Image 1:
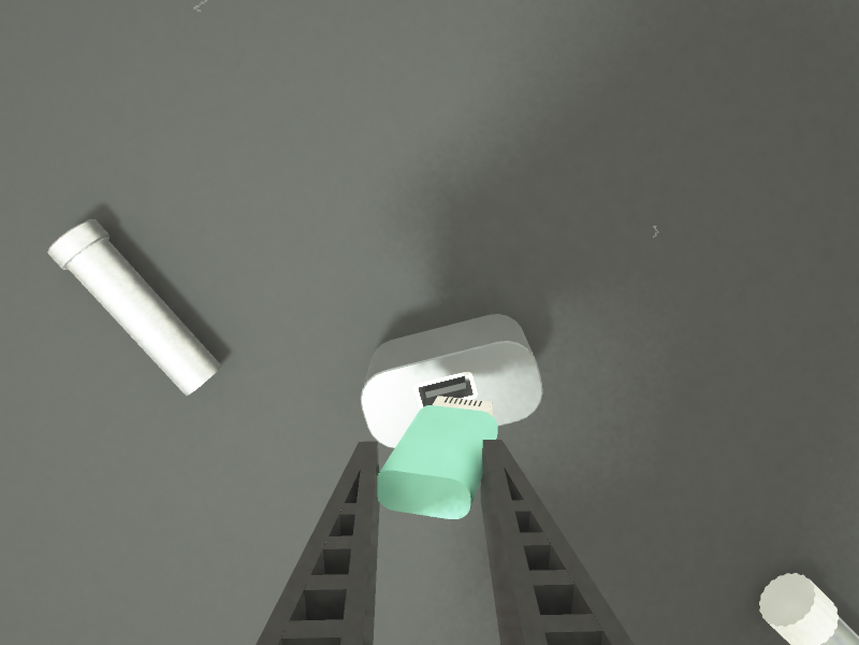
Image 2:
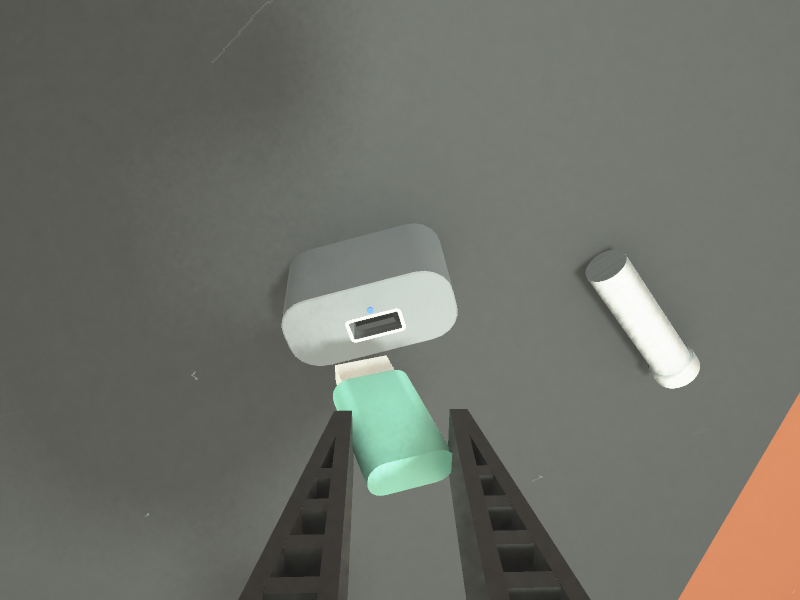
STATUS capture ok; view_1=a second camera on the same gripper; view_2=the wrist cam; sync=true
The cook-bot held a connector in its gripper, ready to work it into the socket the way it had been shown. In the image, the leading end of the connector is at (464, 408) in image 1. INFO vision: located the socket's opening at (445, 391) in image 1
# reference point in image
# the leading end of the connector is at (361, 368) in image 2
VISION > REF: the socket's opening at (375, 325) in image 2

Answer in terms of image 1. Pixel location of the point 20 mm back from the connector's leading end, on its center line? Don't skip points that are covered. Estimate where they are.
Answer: (446, 444)

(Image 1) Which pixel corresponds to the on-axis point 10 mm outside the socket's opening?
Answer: (446, 404)

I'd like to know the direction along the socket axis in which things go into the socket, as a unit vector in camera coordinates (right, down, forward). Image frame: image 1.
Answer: [0.01, -0.26, 0.97]

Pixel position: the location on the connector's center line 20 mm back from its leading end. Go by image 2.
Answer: (382, 412)

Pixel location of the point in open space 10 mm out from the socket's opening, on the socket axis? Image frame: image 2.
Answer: (377, 345)

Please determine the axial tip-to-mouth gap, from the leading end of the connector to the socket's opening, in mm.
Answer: 17.8

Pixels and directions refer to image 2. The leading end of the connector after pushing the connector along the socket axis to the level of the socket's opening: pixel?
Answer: (359, 331)

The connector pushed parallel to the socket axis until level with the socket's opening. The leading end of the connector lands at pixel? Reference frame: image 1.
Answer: (462, 385)

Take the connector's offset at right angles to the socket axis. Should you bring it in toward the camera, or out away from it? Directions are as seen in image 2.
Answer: In toward the camera

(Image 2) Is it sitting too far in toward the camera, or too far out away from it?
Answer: Too far out away from it

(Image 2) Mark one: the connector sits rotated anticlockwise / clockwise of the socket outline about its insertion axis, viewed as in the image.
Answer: clockwise

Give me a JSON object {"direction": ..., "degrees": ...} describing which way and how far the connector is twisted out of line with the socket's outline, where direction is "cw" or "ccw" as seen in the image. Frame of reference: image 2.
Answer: {"direction": "cw", "degrees": 15}

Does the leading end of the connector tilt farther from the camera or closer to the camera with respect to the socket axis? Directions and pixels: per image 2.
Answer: Farther

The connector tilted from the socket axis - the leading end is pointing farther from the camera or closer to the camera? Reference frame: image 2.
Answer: Farther

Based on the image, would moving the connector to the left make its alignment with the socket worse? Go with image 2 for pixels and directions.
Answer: Yes

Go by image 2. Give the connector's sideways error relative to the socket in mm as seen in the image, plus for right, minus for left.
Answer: -4.9 mm

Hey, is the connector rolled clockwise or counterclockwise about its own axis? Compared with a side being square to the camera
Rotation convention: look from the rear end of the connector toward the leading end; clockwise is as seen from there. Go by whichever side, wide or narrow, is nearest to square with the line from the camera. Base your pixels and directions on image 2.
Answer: Clockwise

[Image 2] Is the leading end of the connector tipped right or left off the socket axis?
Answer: Left

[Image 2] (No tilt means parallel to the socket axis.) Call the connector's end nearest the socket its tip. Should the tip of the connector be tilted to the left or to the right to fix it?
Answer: The tip should be tilted to the right.

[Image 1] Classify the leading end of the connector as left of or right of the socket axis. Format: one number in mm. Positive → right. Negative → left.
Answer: 4.9

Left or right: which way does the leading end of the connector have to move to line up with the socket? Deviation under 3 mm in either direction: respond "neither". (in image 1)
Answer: Left

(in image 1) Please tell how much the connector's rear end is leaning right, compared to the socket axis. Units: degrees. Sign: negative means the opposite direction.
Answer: -15

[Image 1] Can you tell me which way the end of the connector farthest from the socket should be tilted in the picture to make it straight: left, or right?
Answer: Right
